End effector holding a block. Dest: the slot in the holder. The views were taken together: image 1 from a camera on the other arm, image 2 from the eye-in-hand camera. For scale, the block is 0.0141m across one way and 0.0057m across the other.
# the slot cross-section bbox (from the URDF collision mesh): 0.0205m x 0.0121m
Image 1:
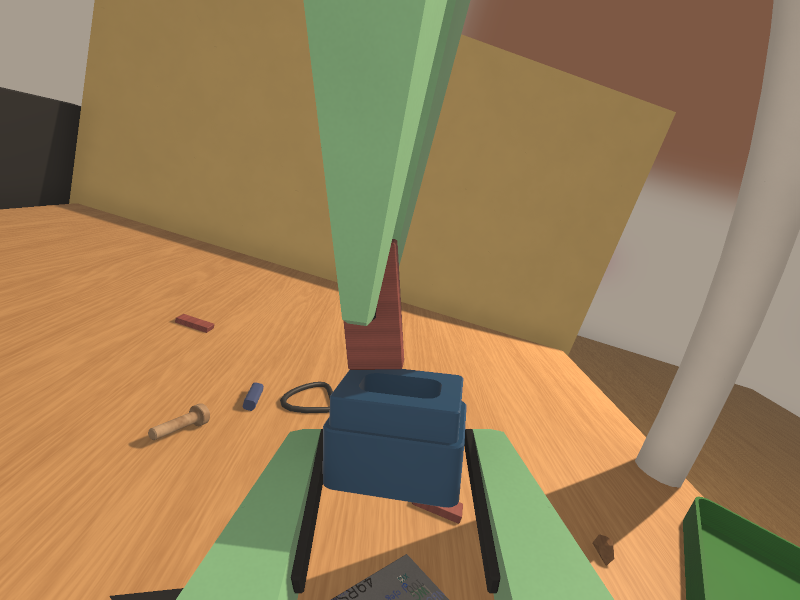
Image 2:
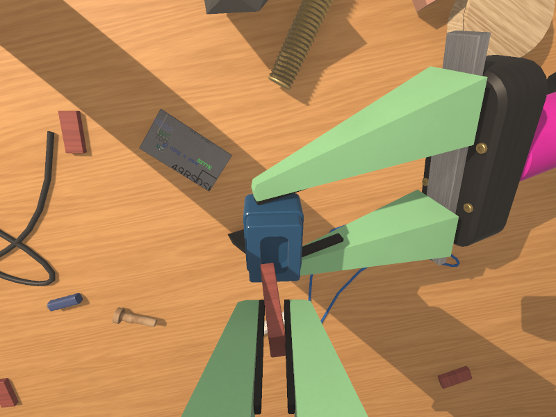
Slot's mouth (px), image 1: [400, 385]
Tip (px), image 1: [376, 365]
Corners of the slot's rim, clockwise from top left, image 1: [367, 371], [442, 380], [439, 400], [355, 390]
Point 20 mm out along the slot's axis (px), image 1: [405, 309]
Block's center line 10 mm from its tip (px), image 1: [373, 329]
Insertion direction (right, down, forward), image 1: [-0.05, 0.97, 0.23]
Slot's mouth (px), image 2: [274, 255]
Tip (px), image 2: [268, 274]
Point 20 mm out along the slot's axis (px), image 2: [276, 291]
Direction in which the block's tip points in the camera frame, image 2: [-0.13, -0.60, 0.79]
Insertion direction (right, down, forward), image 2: [-0.05, -0.53, 0.85]
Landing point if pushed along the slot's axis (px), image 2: [267, 268]
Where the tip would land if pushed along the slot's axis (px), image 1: [376, 377]
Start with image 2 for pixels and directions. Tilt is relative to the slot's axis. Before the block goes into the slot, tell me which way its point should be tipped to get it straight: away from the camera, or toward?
Away
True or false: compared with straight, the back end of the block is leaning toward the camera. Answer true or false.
false
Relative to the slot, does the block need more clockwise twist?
Yes.
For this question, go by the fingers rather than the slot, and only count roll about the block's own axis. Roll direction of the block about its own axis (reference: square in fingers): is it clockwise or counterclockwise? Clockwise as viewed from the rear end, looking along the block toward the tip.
Counterclockwise
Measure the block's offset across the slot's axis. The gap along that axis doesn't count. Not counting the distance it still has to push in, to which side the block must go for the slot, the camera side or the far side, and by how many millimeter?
To the camera side, 7.0 mm.
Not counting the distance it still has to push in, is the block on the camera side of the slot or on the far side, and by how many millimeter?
On the far side, 7.0 mm.
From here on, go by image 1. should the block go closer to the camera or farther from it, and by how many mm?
closer to the camera, 4.2 mm
